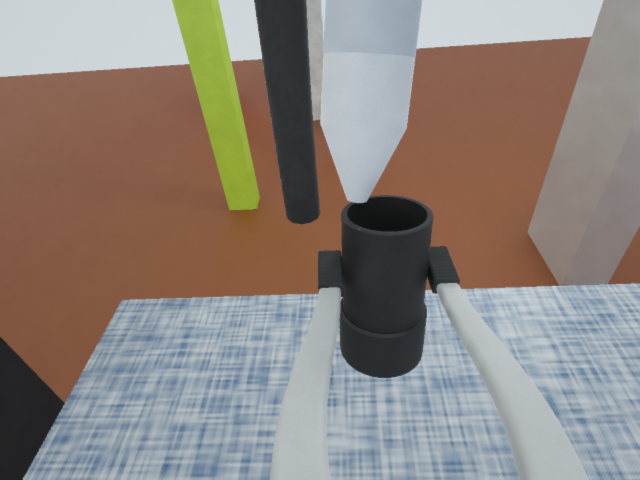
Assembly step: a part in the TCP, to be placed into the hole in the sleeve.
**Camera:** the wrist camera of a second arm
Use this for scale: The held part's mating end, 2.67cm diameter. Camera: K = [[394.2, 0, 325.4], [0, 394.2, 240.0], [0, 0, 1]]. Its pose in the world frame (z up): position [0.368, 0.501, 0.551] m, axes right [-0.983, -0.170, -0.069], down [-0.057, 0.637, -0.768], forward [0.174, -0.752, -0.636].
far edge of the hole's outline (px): (385, 196)
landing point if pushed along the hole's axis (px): (357, 214)
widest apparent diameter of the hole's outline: 80 px
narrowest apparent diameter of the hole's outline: 35 px
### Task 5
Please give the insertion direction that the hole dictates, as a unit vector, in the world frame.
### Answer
[0.00, 0.18, -0.98]
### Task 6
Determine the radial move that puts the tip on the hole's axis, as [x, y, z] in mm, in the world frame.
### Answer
[-9.9, -2.5, -0.4]
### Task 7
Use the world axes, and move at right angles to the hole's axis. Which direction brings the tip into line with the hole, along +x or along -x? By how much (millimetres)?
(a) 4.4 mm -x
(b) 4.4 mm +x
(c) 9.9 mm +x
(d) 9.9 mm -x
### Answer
d
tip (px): (357, 200)
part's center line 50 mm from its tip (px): (370, 31)
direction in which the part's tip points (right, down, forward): [-0.05, 0.93, 0.37]
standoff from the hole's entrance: 5.4 mm
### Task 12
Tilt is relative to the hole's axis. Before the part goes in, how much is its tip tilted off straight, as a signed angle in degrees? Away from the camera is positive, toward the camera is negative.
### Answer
-8°
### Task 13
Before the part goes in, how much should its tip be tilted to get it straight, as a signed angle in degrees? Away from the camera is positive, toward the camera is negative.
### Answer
+8°
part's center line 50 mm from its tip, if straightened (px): (357, 30)
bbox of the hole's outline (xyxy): [347, 196, 427, 231]
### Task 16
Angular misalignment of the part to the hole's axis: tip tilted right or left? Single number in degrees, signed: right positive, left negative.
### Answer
-4
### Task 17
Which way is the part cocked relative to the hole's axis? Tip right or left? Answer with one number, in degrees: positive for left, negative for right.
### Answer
4
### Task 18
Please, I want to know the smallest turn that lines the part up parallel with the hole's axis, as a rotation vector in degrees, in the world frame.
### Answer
[-9, 3, 1]
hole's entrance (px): (386, 212)
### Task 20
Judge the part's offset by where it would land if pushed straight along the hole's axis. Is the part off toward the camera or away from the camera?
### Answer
toward the camera
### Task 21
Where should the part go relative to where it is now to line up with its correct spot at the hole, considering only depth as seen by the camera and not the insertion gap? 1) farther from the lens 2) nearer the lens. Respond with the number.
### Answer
1
